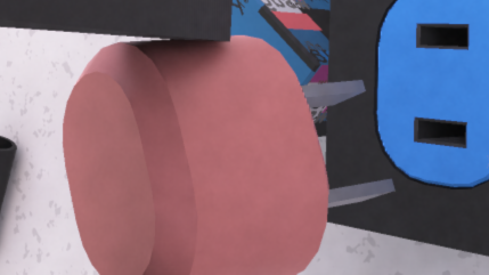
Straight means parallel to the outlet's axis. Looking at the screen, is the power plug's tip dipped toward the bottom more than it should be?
No
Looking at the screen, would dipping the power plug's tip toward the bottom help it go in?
Yes
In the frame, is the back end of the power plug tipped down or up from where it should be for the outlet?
down
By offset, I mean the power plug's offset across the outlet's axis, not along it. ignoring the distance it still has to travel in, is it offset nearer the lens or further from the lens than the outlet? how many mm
further from the lens, 4 mm
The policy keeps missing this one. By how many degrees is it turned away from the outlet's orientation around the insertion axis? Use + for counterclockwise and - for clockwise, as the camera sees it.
21°
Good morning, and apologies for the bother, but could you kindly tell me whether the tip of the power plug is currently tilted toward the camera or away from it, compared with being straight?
Toward
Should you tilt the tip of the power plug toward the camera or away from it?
away
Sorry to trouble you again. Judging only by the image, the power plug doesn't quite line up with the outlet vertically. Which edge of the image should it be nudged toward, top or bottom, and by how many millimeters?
Top, 7 mm
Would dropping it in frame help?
No
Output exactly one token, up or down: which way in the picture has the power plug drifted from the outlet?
down
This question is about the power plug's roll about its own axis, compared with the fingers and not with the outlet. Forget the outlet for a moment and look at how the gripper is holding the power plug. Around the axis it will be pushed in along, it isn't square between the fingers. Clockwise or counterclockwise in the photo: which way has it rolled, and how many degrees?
counterclockwise, 21 degrees
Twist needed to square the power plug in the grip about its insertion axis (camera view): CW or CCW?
CW
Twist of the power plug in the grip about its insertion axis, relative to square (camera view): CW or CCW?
CCW
